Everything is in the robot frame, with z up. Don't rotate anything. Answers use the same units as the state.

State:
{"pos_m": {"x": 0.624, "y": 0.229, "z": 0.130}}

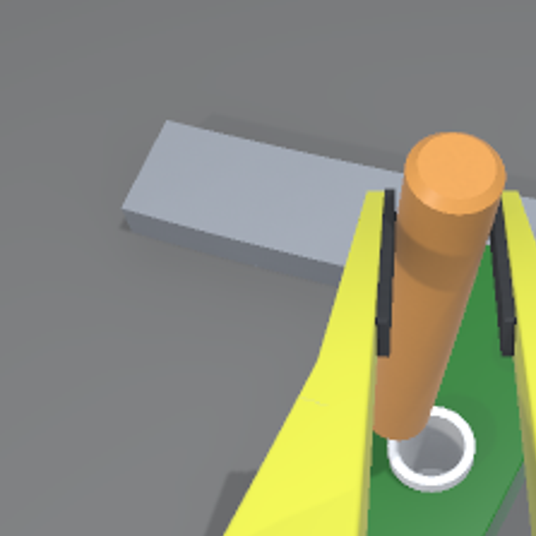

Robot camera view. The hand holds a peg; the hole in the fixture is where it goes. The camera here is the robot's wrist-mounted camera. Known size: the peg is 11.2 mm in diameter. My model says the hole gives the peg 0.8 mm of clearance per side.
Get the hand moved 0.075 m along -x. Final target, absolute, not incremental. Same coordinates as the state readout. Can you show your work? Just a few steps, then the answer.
Now at {"x": 0.624, "y": 0.229, "z": 0.130}
Move by {"x": -0.075, "y": 0.000, "z": 0.000}
x: 0.624 - 0.075 = 0.549
y: 0.229 + 0.000 = 0.229
z: 0.130 + 0.000 = 0.130
So: {"x": 0.549, "y": 0.229, "z": 0.130}
